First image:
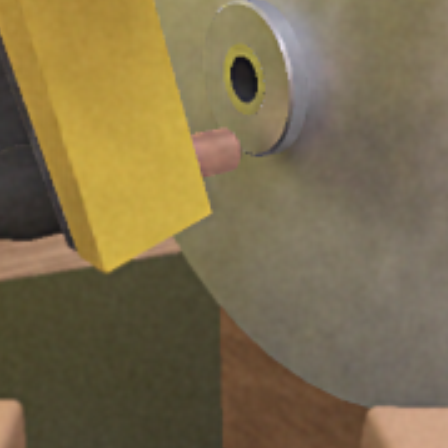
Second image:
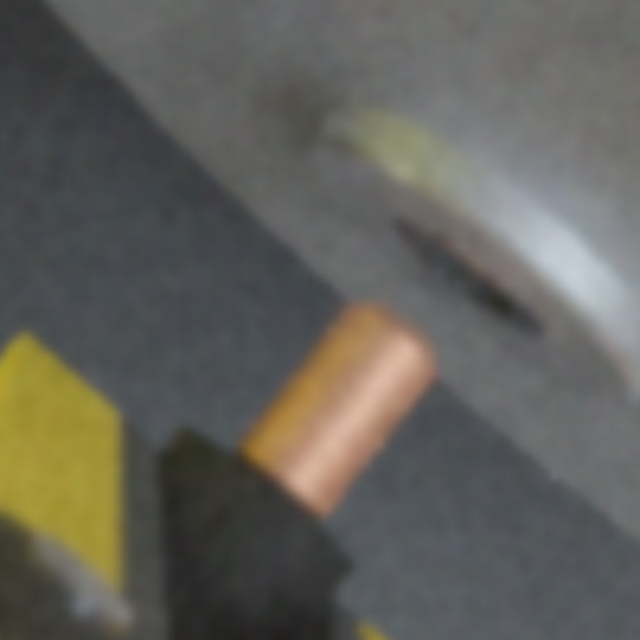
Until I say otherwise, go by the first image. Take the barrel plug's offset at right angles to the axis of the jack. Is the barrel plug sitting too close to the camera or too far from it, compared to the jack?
Too far

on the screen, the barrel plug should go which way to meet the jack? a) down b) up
b

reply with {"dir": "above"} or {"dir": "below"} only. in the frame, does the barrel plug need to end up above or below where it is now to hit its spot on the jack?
{"dir": "above"}

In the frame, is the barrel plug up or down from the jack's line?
It's down from the line in the frame.
